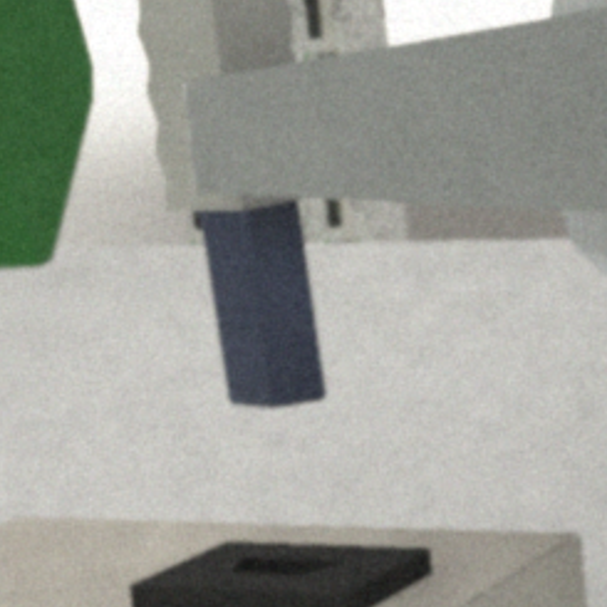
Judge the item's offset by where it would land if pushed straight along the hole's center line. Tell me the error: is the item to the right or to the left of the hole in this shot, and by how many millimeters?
To the right, 0.9 millimeters

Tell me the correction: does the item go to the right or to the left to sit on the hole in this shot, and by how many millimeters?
To the left, 0.9 millimeters

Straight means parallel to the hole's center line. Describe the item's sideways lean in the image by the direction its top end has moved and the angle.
Left, 2°

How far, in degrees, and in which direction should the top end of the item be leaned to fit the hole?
2° to the right
